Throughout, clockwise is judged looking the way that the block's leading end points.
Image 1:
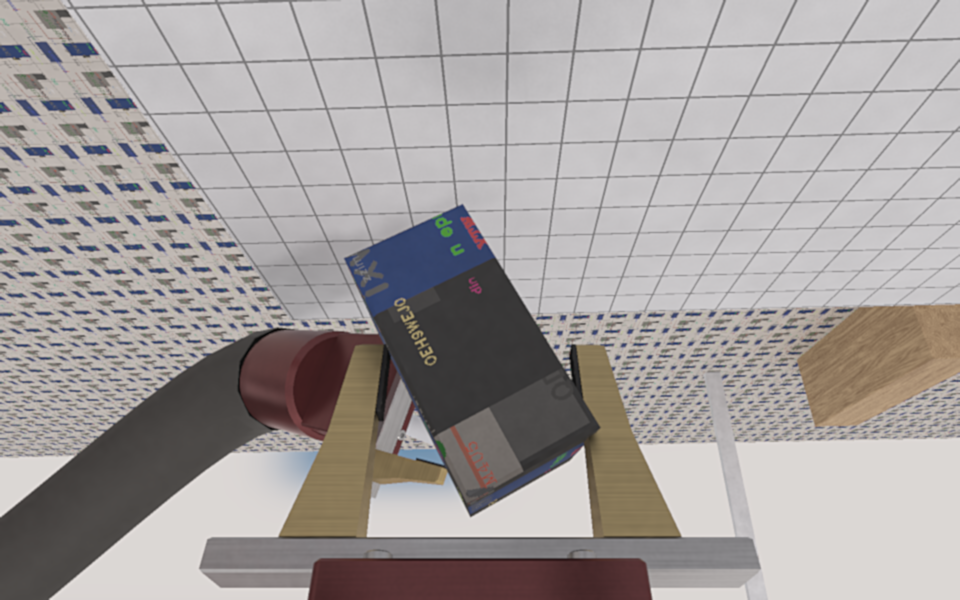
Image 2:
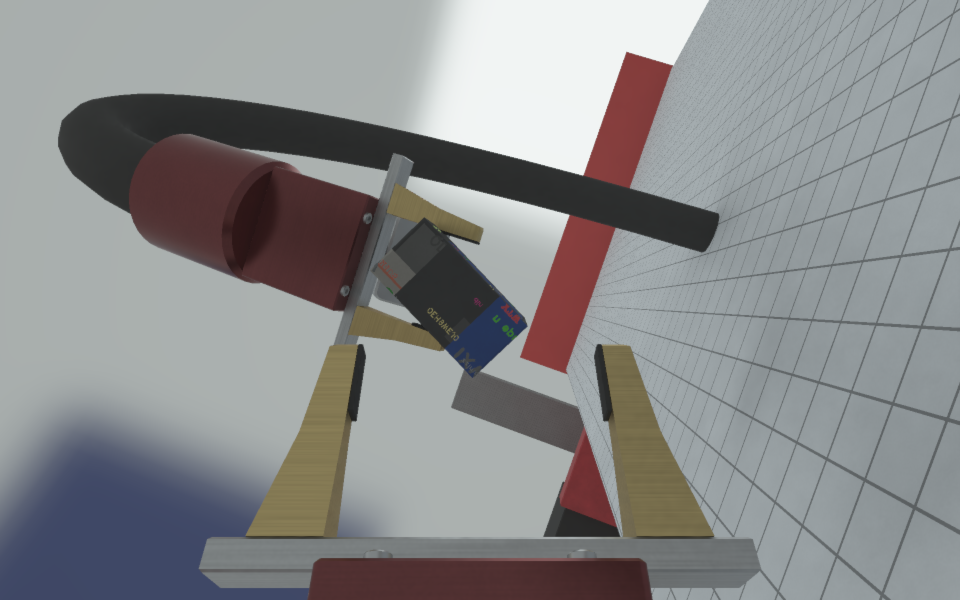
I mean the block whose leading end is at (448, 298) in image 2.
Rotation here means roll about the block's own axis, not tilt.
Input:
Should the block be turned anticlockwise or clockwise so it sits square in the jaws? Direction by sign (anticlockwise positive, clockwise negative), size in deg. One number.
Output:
-28.3
